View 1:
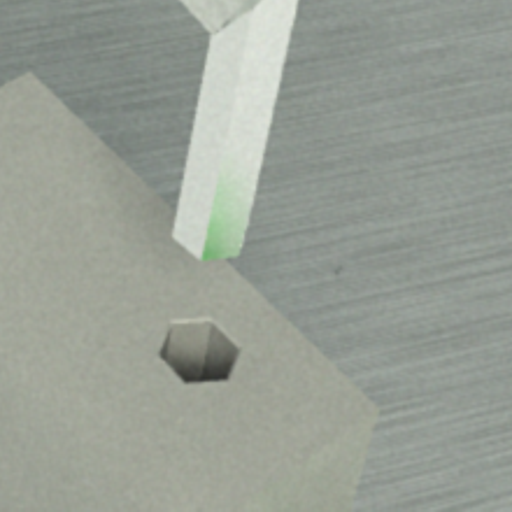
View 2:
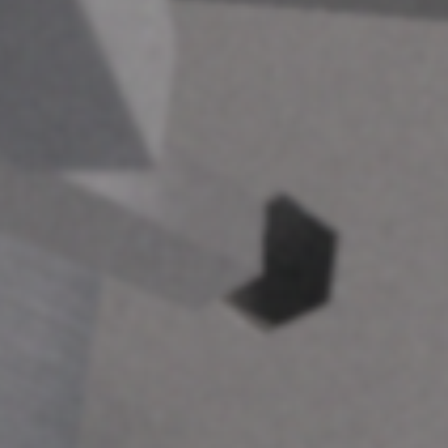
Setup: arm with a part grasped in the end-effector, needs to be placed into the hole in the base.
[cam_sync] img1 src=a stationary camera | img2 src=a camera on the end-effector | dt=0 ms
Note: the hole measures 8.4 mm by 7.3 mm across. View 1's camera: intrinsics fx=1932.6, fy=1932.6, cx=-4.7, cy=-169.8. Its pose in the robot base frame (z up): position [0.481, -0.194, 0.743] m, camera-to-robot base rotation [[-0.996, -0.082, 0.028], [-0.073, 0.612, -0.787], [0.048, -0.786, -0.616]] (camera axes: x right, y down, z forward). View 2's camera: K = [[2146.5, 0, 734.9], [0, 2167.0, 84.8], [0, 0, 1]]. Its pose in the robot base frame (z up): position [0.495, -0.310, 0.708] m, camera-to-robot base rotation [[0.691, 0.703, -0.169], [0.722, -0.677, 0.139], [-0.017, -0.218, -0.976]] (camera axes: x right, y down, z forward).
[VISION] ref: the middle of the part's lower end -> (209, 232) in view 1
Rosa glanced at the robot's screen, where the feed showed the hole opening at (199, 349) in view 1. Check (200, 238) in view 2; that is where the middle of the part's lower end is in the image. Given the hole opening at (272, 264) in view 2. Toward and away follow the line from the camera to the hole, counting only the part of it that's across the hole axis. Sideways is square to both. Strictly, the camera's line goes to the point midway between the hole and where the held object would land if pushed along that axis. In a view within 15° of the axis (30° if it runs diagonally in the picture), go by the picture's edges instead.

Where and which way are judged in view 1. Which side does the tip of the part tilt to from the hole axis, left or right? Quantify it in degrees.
Left, 1 degree
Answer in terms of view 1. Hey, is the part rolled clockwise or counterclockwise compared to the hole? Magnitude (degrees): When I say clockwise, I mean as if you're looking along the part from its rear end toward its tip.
Counterclockwise, 5 degrees
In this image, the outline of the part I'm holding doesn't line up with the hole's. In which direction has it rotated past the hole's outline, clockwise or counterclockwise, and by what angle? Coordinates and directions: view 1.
Counterclockwise, 5°.
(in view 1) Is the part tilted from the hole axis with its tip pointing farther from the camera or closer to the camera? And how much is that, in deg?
Closer, 2 degrees
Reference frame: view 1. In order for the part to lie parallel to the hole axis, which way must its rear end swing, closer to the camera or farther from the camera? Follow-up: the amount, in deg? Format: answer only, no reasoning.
Closer, 2 degrees
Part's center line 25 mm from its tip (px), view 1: (249, 44)
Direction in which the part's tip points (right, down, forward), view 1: [-0.08, 0.80, 0.60]
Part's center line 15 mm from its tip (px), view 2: (103, 188)
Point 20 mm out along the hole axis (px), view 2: (183, 210)
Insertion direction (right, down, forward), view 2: [0.02, 0.22, 0.98]
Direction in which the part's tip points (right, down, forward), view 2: [0.05, 0.22, 0.97]
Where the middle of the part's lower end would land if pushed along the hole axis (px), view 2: (276, 281)
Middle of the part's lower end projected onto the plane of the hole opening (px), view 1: (189, 344)
